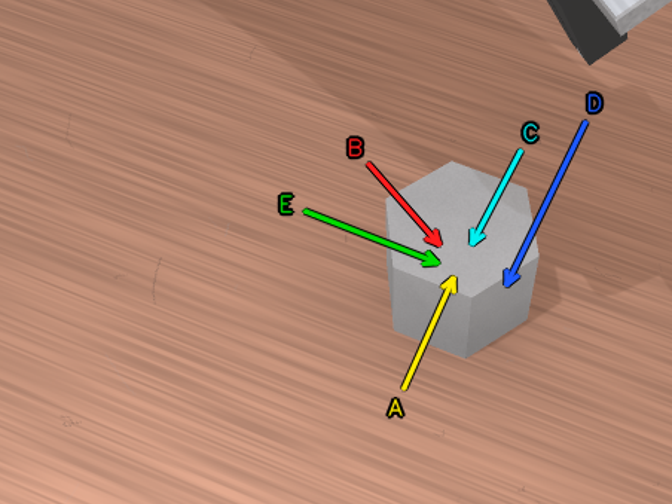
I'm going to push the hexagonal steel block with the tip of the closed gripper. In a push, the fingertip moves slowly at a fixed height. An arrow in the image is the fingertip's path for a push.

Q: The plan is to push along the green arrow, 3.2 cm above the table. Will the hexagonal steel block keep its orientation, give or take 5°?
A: No
